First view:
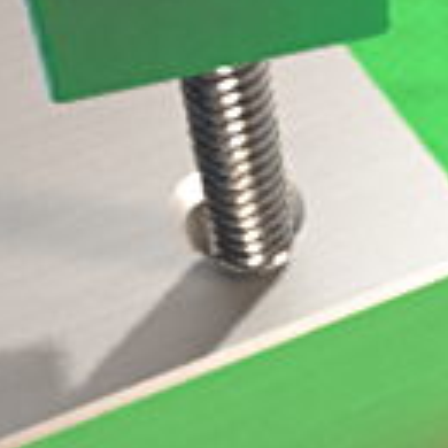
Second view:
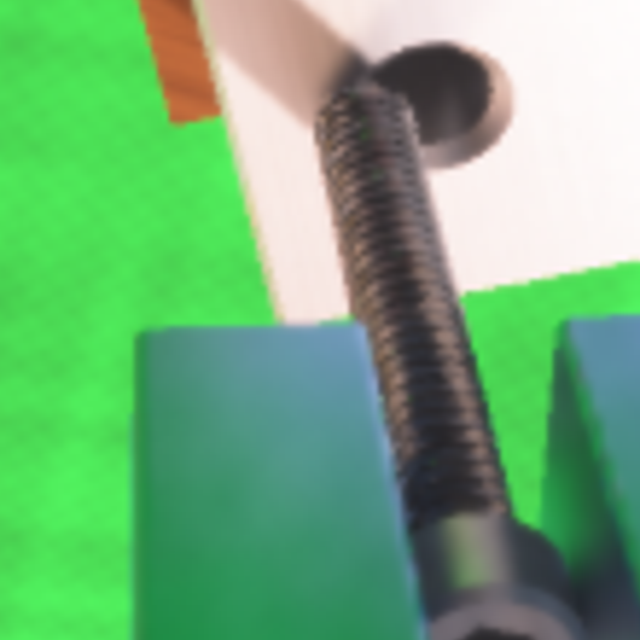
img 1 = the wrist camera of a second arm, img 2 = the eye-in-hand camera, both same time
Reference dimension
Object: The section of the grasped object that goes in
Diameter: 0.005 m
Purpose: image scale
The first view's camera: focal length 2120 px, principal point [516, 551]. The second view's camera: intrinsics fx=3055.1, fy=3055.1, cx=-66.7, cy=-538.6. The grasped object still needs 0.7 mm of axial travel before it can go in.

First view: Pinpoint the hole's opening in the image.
[236, 212]

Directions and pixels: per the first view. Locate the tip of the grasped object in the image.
[253, 244]

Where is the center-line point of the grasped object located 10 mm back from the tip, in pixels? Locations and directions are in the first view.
[231, 113]

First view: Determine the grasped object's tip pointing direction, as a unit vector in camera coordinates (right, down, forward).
[0.02, 0.59, 0.81]

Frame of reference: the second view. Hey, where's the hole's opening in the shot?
[432, 107]

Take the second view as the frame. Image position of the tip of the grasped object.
[362, 122]

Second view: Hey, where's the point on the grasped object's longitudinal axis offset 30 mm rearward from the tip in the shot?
[473, 597]

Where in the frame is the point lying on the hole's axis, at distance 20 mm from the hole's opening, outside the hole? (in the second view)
[508, 412]

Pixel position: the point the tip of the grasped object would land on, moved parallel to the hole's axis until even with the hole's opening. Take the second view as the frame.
[360, 113]

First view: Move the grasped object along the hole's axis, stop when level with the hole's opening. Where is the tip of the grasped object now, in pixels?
[254, 252]

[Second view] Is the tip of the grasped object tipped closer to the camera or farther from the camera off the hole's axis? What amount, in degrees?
Farther, 2°

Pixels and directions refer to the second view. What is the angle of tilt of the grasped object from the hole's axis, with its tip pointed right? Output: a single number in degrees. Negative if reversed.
-1

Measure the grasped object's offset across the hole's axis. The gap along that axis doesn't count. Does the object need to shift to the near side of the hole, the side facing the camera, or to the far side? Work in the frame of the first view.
far

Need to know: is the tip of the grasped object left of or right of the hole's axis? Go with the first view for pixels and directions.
Right

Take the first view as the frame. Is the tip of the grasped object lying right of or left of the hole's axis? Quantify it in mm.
Right, 1 mm
